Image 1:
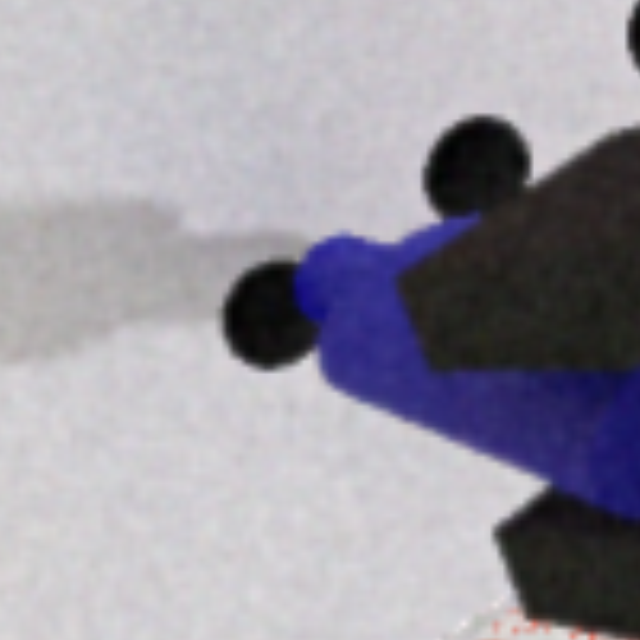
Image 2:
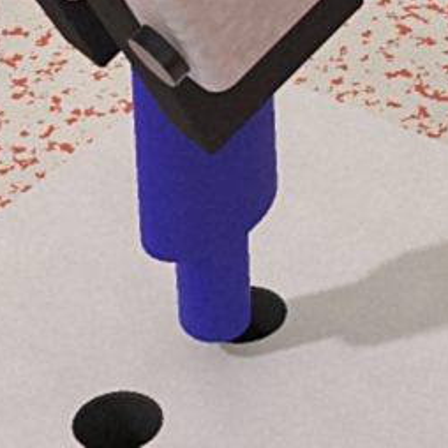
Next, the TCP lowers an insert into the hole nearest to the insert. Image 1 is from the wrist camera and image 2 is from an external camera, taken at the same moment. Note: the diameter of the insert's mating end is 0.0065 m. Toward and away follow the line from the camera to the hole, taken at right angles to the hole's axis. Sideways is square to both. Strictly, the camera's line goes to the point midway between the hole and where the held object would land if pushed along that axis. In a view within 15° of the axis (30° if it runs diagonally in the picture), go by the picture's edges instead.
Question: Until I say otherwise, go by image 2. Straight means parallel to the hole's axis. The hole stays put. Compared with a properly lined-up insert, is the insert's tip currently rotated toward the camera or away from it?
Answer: The tip is rotated 5° away from the camera.
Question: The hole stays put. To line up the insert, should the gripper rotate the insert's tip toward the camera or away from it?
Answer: Rotate the tip 5° toward the camera.
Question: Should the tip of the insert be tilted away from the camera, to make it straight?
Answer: No
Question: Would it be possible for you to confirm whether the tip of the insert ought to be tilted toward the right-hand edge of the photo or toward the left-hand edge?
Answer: It ought to be tilted toward the right-hand edge.
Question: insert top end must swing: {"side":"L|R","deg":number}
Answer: {"side":"L","deg":3}
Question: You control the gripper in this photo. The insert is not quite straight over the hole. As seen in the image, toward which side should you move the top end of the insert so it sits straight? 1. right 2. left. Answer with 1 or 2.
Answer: 2
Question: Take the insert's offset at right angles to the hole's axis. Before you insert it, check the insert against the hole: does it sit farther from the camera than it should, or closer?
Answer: Closer
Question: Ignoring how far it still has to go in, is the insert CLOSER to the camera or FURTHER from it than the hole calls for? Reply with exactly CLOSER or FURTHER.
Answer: CLOSER
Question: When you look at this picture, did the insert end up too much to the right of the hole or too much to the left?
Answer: left
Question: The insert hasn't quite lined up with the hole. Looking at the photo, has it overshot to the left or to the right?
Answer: It has overshot to the left.
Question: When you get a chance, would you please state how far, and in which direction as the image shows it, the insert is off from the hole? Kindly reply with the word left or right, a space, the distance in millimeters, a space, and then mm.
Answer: left 2.6 mm
